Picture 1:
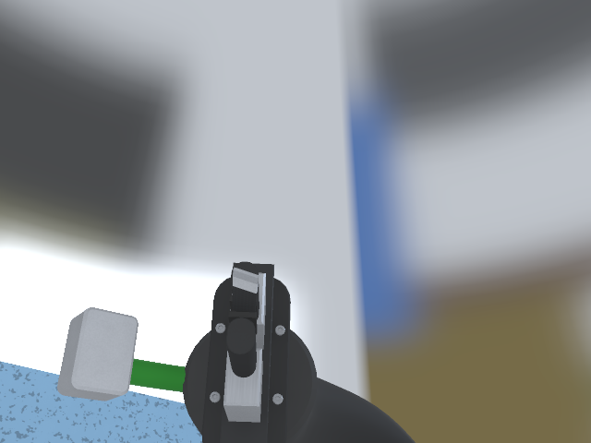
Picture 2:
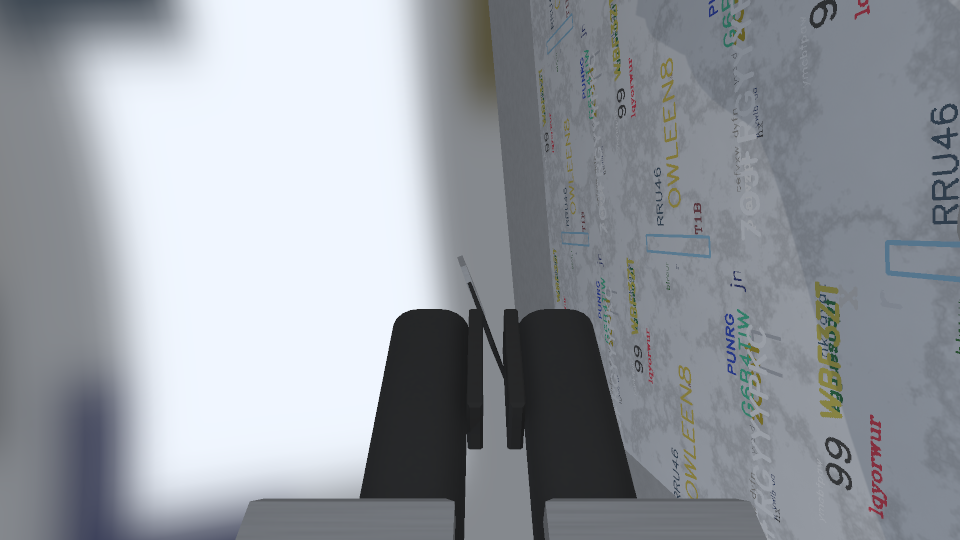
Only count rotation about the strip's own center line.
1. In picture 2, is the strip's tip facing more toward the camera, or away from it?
away
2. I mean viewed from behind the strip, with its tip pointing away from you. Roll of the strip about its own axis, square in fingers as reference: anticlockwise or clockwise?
anticlockwise
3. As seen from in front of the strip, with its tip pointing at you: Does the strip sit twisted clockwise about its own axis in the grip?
yes
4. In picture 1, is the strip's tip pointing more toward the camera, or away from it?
toward
